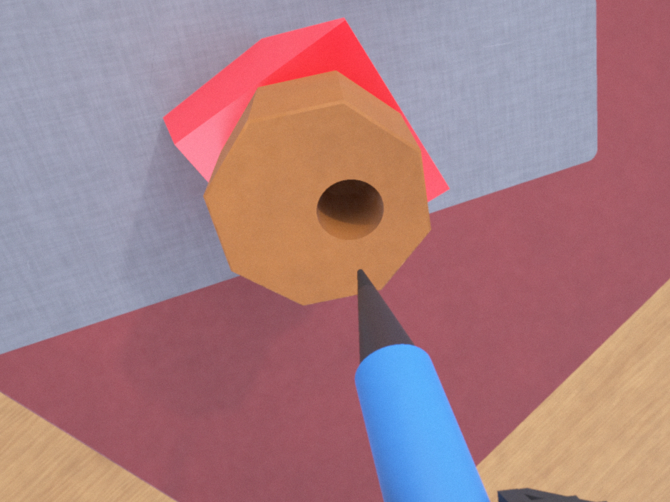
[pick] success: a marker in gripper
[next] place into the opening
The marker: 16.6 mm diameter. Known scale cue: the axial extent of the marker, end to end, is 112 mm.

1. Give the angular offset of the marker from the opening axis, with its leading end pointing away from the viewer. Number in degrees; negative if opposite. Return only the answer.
-5
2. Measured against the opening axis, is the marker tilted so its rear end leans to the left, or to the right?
Right
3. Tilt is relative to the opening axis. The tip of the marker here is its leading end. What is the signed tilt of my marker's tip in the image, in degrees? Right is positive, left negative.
-5°
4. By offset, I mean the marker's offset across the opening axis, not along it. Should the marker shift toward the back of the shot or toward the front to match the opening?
Toward the front
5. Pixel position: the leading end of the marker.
(360, 271)
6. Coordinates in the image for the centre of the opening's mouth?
(350, 210)
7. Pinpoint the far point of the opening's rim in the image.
(355, 239)
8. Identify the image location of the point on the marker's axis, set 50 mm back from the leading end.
(411, 428)
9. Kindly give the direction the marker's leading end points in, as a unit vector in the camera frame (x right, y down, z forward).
[-0.17, -0.55, 0.82]
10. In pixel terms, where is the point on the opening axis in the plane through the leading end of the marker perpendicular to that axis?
(357, 251)
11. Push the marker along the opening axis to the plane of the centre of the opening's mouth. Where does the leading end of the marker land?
(352, 228)
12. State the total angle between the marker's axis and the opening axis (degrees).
7°
